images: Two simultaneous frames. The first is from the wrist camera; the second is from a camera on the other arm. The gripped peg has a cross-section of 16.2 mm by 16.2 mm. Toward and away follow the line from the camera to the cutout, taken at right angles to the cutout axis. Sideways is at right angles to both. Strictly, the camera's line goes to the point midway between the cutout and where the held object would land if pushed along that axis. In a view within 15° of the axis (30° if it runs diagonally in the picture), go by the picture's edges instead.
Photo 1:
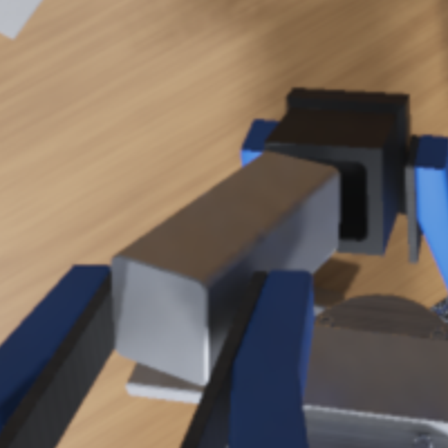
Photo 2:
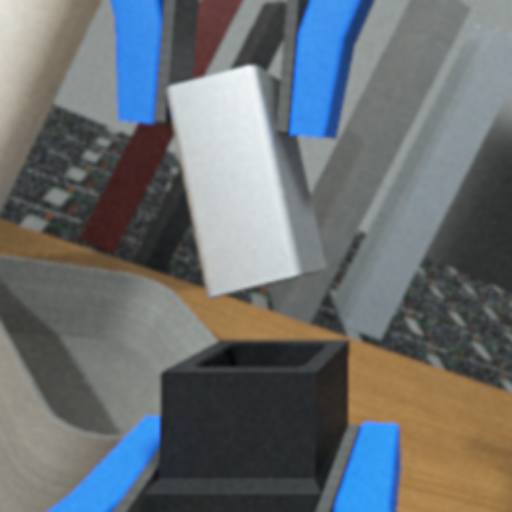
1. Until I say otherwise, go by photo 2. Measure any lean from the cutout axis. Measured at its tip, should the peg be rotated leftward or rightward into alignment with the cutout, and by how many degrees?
Leftward, 12°
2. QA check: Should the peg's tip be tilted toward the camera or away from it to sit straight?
The tip should be tilted 8° away from the camera.
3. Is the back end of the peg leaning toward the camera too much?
No
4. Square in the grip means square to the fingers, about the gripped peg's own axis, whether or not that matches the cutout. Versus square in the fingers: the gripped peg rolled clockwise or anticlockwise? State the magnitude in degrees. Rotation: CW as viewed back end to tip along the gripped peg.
clockwise, 3 degrees
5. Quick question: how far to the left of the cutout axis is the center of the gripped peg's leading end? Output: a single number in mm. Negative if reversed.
-0.8
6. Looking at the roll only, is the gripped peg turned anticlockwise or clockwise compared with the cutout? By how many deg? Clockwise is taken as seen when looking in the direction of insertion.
clockwise, 2 degrees
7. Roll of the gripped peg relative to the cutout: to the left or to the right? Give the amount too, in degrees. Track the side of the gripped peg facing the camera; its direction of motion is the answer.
left, 2 degrees
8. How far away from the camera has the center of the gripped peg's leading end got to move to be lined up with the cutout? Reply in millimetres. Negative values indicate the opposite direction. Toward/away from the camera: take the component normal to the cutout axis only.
-6.3
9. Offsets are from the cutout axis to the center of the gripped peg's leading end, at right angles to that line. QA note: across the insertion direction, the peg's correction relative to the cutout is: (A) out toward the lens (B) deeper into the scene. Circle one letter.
A
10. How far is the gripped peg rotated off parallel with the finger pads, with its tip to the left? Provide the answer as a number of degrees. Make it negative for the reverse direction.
-19
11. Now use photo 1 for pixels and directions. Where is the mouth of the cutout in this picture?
[324, 199]
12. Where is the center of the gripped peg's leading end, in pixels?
[299, 199]
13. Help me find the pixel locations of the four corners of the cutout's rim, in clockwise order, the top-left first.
[281, 158], [364, 163], [366, 240], [285, 233]
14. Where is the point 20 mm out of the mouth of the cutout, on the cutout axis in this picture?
[291, 263]
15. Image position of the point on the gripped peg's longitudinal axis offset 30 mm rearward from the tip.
[188, 294]
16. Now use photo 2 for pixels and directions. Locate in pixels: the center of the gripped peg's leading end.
[270, 283]
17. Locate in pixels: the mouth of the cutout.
[264, 354]
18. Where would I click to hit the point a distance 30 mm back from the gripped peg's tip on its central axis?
[235, 118]
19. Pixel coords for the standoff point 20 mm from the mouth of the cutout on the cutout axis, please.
[266, 232]
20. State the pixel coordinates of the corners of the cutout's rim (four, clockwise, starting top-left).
[192, 366], [233, 343], [326, 343], [300, 366]
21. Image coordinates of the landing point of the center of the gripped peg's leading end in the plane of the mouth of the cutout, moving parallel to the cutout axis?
[269, 345]
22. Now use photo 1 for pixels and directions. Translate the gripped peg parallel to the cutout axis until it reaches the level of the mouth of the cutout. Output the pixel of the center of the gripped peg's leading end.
[317, 169]
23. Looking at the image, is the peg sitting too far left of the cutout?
Yes
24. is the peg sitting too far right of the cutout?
no
